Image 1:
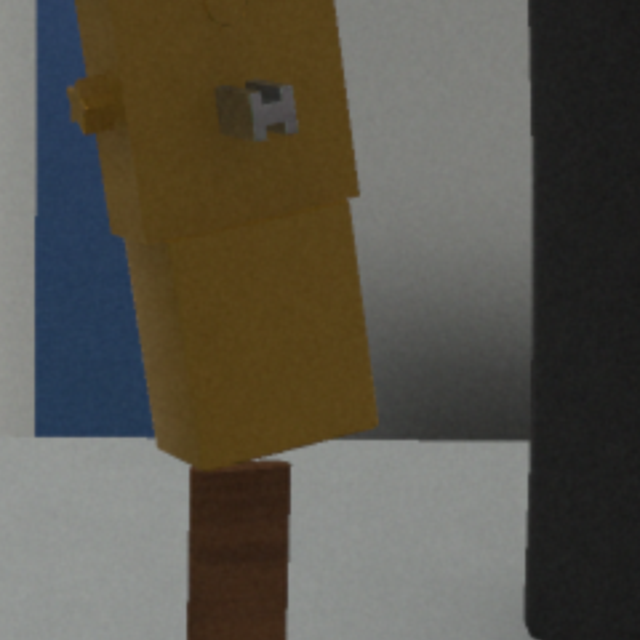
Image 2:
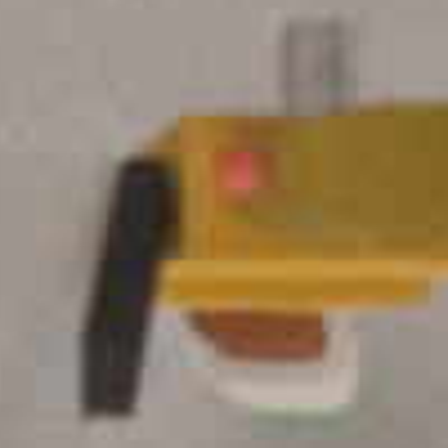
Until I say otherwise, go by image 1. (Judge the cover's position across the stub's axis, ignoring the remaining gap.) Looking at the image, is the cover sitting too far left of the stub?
No

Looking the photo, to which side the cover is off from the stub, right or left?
Right

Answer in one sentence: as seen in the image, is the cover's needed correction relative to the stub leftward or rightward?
Its needed correction is leftward.

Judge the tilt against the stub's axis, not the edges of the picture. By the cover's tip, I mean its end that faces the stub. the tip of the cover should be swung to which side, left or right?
left

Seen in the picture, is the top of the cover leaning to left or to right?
left

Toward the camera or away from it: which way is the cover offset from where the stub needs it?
Toward

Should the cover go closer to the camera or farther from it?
Farther

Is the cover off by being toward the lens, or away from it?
Toward the lens, 4.7 mm.

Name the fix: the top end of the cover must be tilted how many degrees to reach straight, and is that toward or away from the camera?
2.6 degrees away from the camera
